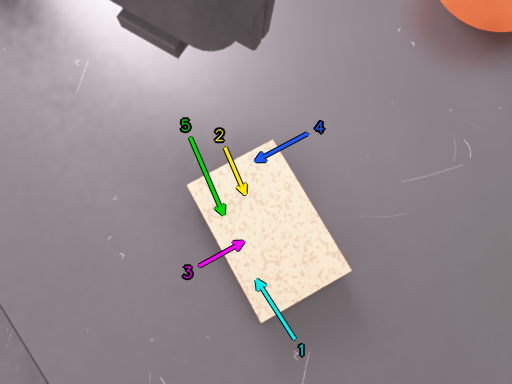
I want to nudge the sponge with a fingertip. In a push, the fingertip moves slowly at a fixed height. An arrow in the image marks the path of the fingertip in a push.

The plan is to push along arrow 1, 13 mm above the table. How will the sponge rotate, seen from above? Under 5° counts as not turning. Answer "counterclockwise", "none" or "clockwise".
clockwise
